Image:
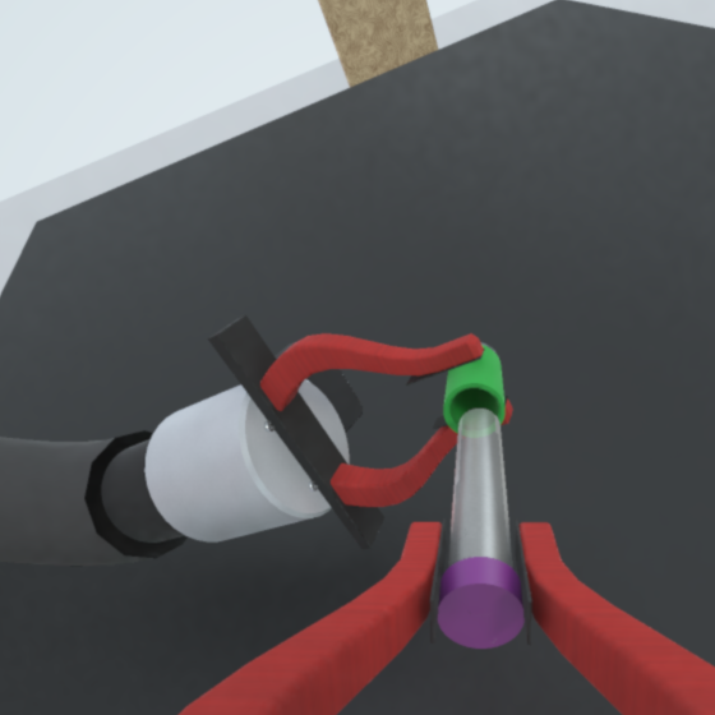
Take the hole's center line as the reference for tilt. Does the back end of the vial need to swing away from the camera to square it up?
Yes

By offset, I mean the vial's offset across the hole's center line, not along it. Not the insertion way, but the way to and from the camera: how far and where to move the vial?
2.2 mm closer to the camera

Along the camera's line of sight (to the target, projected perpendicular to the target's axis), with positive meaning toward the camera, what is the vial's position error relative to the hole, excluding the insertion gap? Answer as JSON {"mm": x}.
{"mm": -2.2}

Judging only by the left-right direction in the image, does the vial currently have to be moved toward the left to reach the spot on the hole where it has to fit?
Yes

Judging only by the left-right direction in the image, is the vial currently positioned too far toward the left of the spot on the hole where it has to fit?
No
